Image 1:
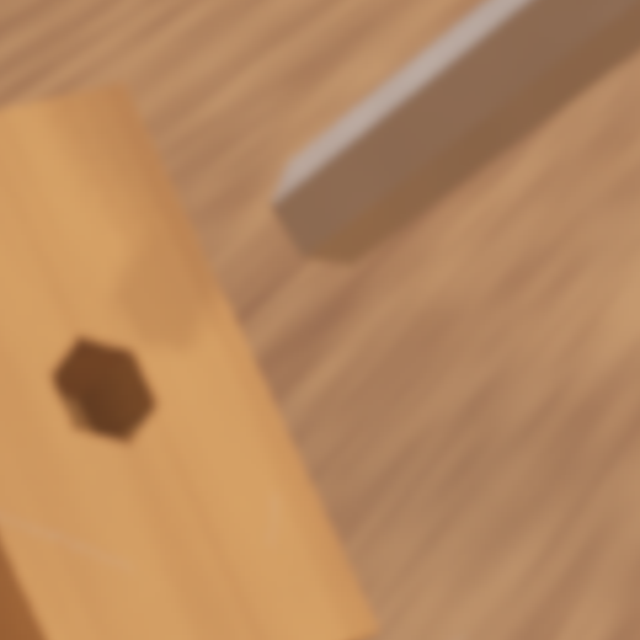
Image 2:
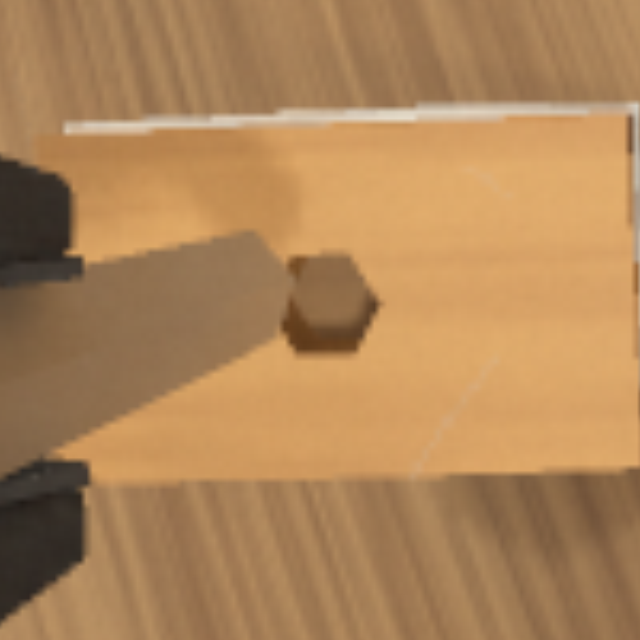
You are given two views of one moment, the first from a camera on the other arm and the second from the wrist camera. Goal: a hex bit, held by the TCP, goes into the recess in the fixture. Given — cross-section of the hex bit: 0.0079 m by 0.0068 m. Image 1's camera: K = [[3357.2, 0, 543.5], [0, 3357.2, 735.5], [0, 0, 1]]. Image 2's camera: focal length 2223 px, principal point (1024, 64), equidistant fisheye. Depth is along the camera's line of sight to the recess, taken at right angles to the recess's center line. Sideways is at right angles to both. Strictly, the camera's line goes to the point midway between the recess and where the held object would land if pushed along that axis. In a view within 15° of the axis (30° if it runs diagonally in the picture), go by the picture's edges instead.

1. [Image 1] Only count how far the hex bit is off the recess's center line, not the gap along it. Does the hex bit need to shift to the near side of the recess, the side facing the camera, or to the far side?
near
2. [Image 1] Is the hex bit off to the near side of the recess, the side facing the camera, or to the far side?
far
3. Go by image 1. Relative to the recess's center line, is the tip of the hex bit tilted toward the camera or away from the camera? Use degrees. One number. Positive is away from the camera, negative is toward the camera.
-1.6
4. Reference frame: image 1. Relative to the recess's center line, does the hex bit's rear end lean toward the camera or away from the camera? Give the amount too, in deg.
1.6° away
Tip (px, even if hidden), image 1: (317, 217)
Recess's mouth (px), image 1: (104, 390)
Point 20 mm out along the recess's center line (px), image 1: (238, 275)
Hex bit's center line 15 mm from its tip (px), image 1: (444, 117)
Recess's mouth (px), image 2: (322, 305)
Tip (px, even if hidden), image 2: (236, 290)
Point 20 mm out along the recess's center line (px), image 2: (270, 338)
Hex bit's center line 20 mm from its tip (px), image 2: (164, 314)
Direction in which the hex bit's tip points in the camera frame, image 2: [-0.16, 0.04, 0.99]
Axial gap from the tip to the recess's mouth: 26 mm
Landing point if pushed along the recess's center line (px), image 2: (308, 254)
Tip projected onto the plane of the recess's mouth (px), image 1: (141, 366)
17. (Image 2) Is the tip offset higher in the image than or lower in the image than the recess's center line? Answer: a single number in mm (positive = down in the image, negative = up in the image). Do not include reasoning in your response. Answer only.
-4
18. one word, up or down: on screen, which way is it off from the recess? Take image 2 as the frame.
up
